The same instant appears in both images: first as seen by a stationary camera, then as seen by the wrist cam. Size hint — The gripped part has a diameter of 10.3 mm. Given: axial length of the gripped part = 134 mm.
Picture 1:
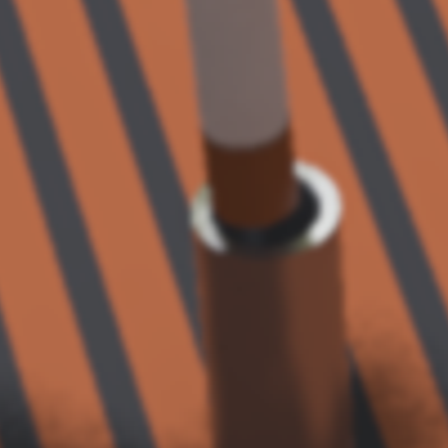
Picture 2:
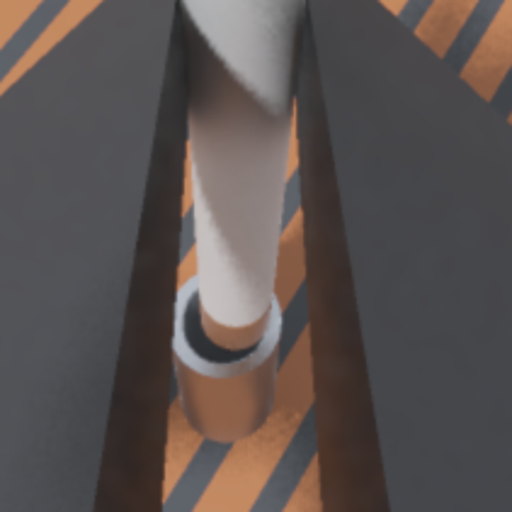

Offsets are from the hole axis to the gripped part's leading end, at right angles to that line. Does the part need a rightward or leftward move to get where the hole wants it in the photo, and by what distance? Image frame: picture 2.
Leftward, 2 mm

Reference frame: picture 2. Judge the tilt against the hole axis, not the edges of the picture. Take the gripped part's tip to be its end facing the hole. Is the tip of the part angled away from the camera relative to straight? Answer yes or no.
yes

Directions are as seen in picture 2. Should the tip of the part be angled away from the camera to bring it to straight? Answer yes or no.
no

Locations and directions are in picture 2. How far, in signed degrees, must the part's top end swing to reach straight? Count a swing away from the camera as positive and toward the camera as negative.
+2°
